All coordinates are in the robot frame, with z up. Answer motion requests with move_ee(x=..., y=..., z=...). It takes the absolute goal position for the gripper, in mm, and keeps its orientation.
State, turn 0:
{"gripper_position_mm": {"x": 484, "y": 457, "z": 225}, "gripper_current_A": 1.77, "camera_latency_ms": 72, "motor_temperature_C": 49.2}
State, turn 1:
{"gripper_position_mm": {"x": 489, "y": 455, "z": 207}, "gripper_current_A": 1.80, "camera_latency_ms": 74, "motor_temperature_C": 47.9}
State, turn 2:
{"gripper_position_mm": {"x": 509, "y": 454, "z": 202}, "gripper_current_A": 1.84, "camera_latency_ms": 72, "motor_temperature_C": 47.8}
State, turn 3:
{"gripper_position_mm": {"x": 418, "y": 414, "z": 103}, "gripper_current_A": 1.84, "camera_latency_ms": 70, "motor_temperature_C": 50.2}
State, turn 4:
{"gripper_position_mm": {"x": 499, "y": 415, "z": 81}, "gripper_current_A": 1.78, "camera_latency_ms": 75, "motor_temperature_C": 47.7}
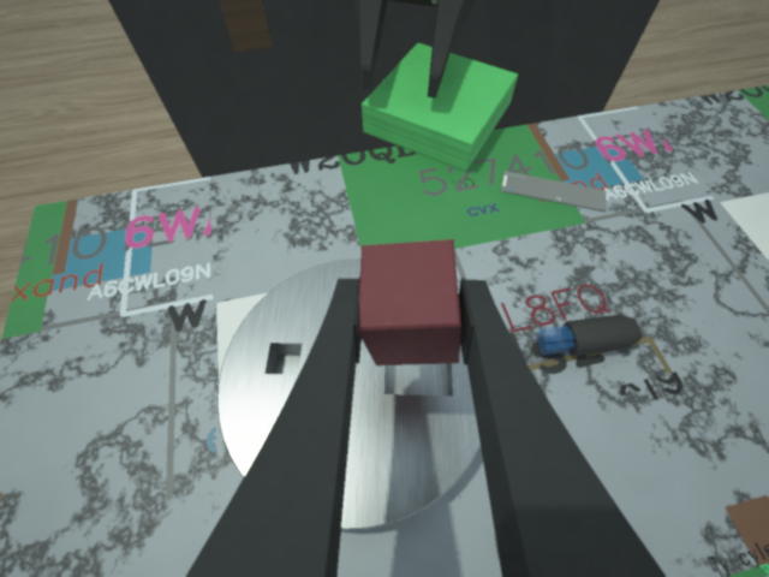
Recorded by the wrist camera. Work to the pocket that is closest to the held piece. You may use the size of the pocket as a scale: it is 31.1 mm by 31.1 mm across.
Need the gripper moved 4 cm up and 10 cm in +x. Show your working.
Now at {"x": 499, "y": 415, "z": 81}
Move by {"x": 100, "y": 0, "z": 40}
x: 499 + 100 = 599
y: 415 + 0 = 415
z: 81 + 40 = 121
So: move_ee(x=599, y=415, z=121)

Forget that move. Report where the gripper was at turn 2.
{"x": 509, "y": 454, "z": 202}

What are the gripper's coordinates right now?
{"x": 499, "y": 415, "z": 81}
